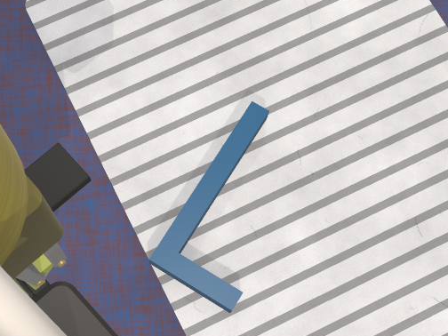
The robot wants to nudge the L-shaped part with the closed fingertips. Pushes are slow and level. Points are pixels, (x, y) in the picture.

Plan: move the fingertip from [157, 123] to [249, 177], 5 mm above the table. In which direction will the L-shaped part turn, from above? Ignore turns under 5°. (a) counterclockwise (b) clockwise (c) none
b

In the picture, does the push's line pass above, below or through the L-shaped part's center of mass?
Above it

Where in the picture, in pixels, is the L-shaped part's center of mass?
[208, 211]
